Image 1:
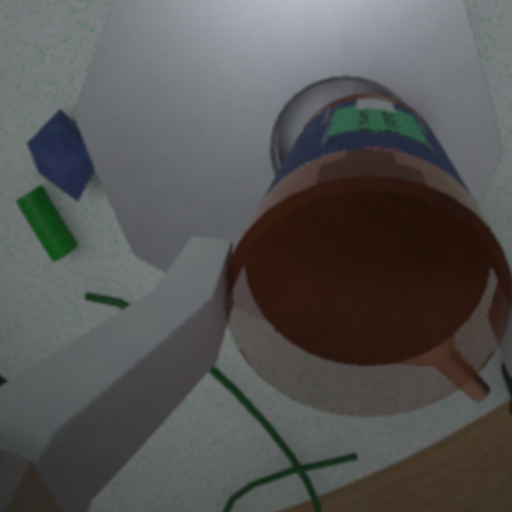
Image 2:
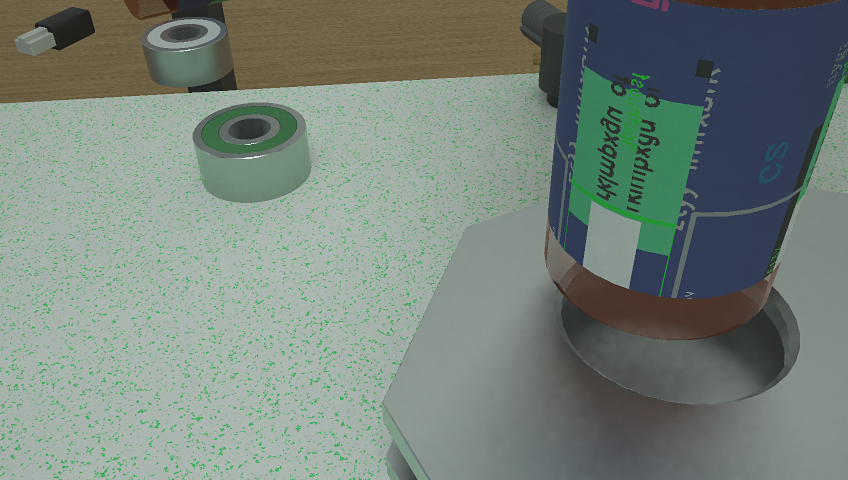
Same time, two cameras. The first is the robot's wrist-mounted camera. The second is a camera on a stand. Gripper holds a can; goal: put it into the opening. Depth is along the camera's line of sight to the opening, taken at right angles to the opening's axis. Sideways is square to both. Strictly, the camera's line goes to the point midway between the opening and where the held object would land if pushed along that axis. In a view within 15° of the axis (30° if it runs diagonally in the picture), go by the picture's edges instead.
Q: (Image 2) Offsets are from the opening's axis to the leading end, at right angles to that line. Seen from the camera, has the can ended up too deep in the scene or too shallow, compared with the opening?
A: Too deep
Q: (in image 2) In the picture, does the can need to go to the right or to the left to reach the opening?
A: It needs to go to the right.
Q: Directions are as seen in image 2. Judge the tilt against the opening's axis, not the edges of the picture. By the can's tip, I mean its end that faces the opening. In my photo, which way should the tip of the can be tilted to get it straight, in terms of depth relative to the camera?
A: Toward the camera
